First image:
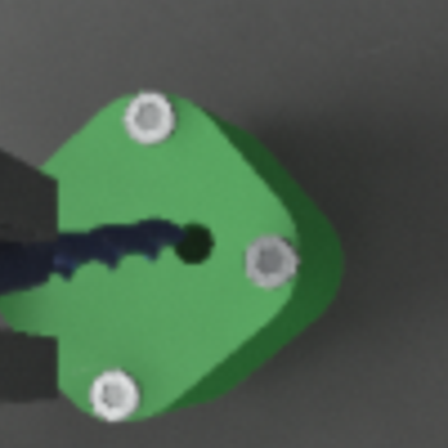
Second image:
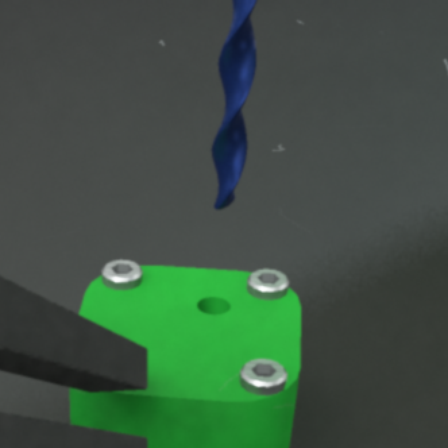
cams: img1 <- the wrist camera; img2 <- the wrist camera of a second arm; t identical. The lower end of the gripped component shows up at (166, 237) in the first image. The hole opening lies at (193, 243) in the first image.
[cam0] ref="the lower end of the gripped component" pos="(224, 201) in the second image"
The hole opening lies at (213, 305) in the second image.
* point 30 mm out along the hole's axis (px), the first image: (133, 233)
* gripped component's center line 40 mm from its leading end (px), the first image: (32, 262)
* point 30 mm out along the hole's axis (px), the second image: (226, 122)
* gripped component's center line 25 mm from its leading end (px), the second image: (239, 37)
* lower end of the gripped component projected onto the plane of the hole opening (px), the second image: (216, 303)
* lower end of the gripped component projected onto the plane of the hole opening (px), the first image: (199, 243)
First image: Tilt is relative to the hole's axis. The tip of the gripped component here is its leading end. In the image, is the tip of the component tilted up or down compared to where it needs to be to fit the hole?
up
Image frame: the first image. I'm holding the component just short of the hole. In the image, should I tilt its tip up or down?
Down
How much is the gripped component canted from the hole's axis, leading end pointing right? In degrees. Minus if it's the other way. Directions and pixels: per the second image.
-1
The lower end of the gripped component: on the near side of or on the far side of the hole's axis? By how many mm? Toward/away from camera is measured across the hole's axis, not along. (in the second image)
far side, 0.6 mm
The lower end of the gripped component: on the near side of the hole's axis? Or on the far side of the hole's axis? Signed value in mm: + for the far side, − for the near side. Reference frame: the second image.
0.6
